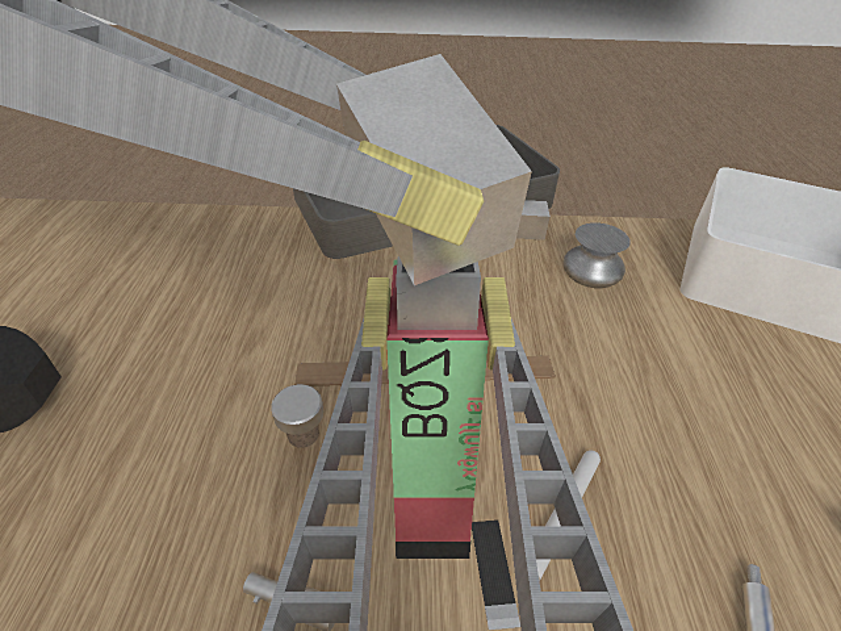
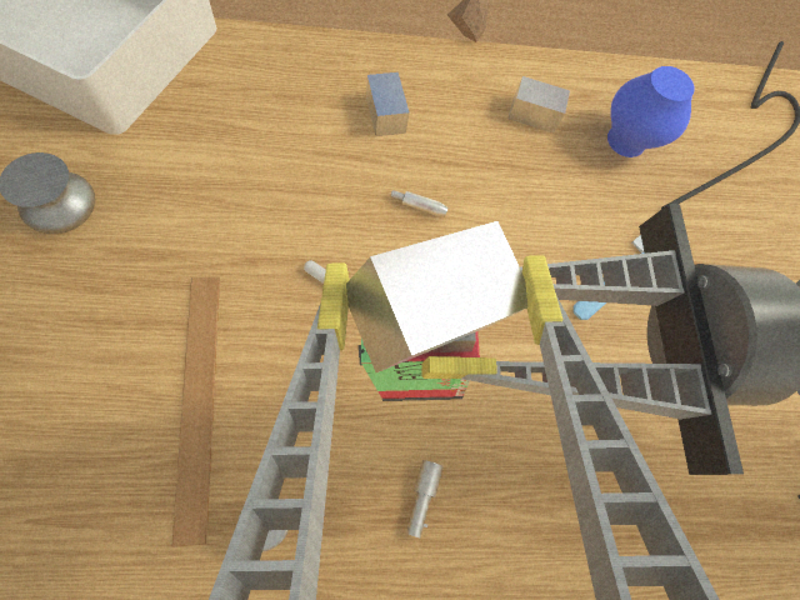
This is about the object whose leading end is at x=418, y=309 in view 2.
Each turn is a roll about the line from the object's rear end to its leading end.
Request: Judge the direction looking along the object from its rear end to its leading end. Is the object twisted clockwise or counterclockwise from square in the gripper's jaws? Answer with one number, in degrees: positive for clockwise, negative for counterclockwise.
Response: -24
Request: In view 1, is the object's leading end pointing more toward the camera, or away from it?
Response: Away
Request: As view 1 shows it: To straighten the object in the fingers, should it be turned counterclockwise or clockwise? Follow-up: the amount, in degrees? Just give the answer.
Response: 24 deg clockwise
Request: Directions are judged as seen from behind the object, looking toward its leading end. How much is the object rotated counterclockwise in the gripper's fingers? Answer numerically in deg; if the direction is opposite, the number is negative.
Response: 24
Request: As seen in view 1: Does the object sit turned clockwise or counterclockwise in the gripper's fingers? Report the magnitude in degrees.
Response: 24 deg counterclockwise
